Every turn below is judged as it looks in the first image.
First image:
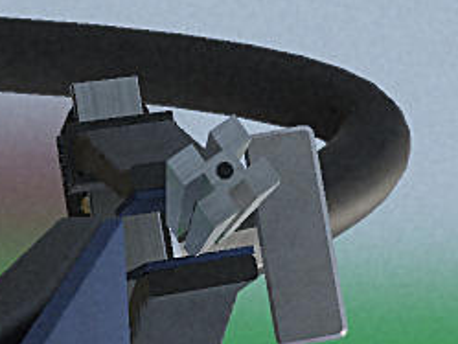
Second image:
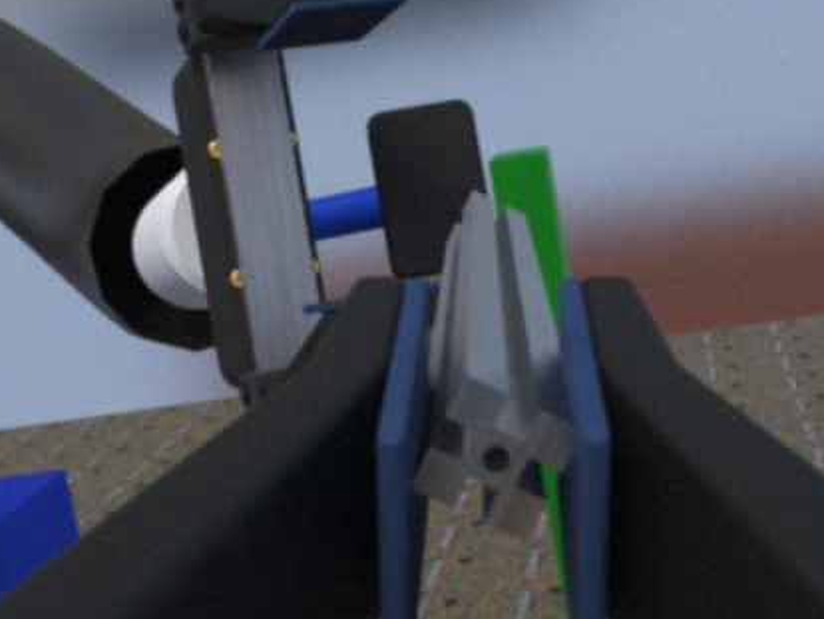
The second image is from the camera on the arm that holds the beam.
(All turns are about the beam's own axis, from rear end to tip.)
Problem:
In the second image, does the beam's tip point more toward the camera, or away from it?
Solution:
away

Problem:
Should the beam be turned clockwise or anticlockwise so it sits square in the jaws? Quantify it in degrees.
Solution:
clockwise, 26°

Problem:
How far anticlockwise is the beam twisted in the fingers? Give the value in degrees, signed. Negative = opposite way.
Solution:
26
